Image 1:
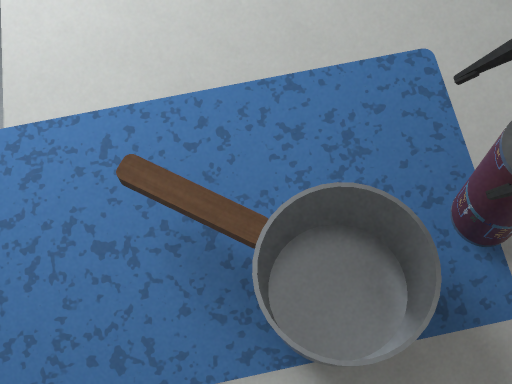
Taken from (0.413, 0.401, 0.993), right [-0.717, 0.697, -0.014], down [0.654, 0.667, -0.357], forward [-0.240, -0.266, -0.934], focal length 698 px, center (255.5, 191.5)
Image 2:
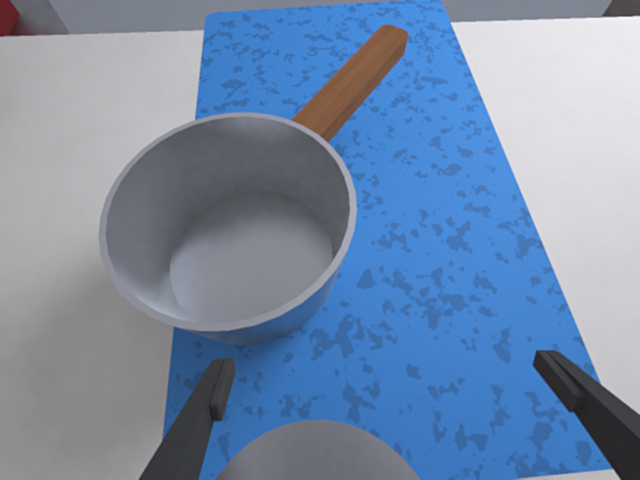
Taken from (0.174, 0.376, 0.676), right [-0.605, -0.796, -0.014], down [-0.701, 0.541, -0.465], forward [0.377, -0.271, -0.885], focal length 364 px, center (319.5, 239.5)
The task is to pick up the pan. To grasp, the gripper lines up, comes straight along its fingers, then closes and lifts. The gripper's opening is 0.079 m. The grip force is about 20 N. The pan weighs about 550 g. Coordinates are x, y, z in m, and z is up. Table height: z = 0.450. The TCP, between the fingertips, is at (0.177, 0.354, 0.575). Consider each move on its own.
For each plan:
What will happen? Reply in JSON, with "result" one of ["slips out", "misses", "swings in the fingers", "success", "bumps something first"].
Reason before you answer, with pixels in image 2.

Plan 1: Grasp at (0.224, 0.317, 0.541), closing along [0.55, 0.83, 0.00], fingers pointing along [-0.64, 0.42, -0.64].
Open fingertips: (269, 234) and (455, 222)
Their height above the table: 0.091 m
Way in: clear.
Between the pads: nothing. They close 0.031 m to the side of it.
Answer: {"result": "misses"}

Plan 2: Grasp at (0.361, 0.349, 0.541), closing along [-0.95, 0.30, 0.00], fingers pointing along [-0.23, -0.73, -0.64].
Open fingertips: (144, 42) and (164, 137)
Their height above the table: 0.091 m
Way in: clear.
Between the pads: nothing. They close 0.028 m to the side of it.
Answer: {"result": "misses"}
